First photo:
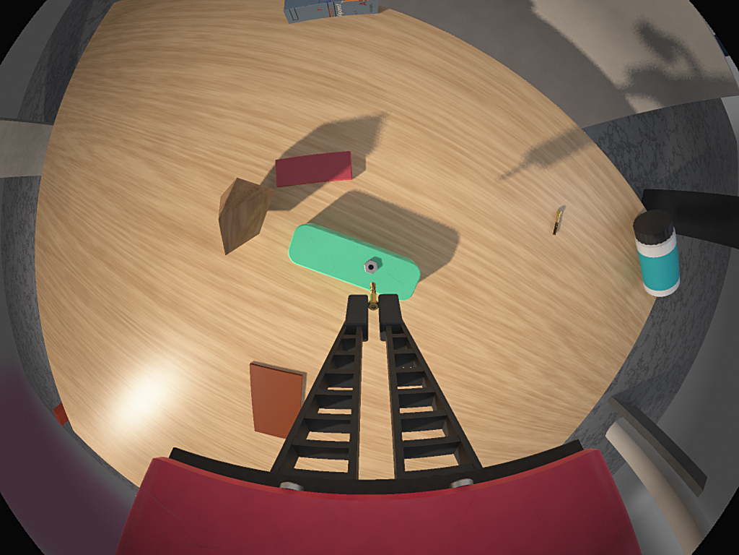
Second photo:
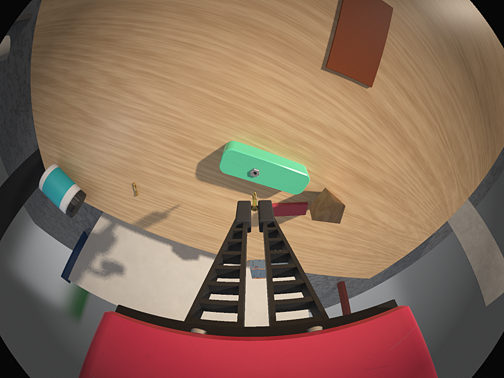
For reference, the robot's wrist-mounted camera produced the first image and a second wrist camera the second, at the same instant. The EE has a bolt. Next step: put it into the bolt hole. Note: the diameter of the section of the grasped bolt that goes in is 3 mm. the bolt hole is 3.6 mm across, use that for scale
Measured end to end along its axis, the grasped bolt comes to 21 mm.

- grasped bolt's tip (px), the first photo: (372, 284)
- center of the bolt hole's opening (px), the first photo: (371, 267)
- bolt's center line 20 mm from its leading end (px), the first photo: (373, 305)
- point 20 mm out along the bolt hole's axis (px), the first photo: (371, 274)
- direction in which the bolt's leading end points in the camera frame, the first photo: [0.01, -0.46, 0.89]
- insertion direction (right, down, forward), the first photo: [-0.01, -0.25, 0.97]
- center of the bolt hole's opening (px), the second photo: (254, 173)
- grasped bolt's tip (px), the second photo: (254, 193)
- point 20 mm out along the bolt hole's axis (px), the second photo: (254, 187)
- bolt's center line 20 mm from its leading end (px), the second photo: (254, 208)
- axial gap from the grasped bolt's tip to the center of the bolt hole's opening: 30.0 mm
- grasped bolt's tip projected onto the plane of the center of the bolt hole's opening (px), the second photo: (254, 170)
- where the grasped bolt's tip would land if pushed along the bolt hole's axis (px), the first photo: (371, 271)
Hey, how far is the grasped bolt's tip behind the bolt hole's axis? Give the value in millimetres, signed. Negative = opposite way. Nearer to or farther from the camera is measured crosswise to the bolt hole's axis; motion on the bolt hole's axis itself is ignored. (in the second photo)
-2.7
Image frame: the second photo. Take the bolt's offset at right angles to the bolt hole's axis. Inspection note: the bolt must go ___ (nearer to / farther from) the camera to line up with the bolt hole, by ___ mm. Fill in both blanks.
Farther from, 2.7 mm
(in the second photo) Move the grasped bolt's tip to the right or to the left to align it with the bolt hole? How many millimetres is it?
right, 0.3 mm
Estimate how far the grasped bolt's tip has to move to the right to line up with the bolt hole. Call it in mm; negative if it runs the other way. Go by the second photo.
0.3
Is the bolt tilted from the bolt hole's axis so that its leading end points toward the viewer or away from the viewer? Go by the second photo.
away
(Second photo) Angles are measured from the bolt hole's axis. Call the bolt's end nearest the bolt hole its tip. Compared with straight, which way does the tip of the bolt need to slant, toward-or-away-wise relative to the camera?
Toward the camera
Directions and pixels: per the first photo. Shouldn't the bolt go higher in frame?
Yes
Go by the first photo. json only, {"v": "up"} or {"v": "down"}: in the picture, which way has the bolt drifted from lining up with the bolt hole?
{"v": "down"}
